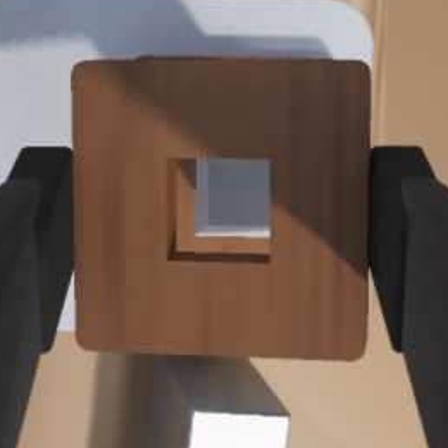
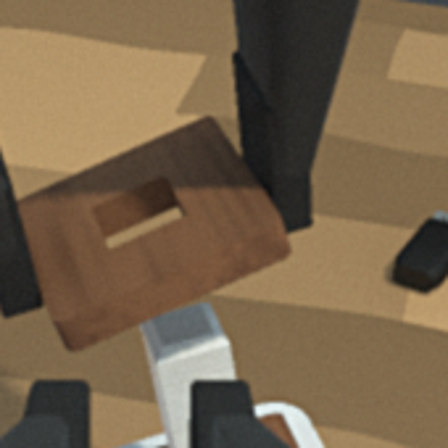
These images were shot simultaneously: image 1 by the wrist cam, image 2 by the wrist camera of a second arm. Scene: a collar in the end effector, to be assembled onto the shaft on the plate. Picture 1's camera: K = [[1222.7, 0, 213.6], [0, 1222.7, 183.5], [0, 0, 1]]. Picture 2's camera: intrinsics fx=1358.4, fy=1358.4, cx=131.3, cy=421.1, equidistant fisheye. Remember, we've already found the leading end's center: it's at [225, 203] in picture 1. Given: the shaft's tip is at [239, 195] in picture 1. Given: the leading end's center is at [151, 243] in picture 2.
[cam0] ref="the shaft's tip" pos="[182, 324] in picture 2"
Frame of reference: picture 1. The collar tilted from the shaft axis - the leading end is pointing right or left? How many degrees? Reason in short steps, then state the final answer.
Leading end at [225, 203]
10 mm back along its center line: [213, 213]
If it were straight, that would be at [226, 214]
The difference has a component of 12.0 px left
At about 7.6 px/mm, that's 12.0 / 7.6 = 1.6 mm
Its back end leans asin(1.6 / 10) = 9° that way, so its leading end points right
Answer: 9° right
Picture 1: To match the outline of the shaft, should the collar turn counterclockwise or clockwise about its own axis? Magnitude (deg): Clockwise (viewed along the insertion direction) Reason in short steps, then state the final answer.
Across its leading end, its midline runs from [225, 59] to [225, 343]
Matched to the shaft, that would run from [228, 59] to [223, 343]
So it's rolled about 1° counterclockwise
Answer: 1° clockwise
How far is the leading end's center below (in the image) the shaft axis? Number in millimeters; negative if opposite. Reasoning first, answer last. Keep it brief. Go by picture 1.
Leading end at [225, 203], shaft at [239, 195]
Gap along the axis ≈ 17.9 mm
Pushed straight on, it lands at [225, 186]
Its miss has a component of 9.1 px up in the image
Scale that way ≈ 6.43 px/mm
Offset = 9.1 / 6.43 = 1.4 mm
Answer: -1.4
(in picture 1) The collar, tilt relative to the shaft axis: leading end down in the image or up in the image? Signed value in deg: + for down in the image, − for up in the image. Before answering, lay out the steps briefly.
Leading end at [225, 203]
10 mm back along its center line: [213, 213]
If it were straight, that would be at [226, 214]
The difference has a component of 0.5 px up in the image
At about 7.52 px/mm, that's 0.5 / 7.52 = 0.1 mm
Its back end leans asin(0.1 / 10) = 1° that way, so its leading end points down in the image
Answer: 1
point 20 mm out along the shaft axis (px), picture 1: [241, 215]
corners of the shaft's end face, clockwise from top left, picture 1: [209, 164], [270, 166], [268, 226], [208, 225]
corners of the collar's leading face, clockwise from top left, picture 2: [24, 233], [222, 144], [295, 255], [69, 357]
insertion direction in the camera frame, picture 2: [0.18, 0.73, 0.66]
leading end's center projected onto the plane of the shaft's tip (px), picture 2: [168, 323]
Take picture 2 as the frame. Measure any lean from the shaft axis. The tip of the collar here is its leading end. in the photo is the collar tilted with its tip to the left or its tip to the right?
right
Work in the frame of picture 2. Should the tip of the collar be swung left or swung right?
It should be swung left.
